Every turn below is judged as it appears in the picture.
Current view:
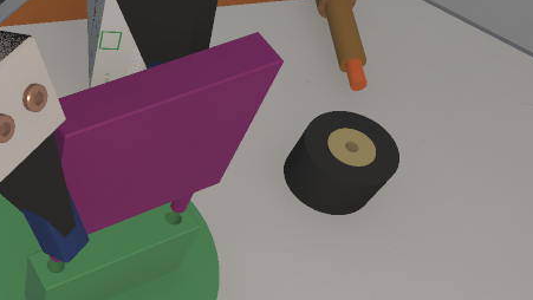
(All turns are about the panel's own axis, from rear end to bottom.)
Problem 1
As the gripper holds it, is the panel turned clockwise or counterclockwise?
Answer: clockwise
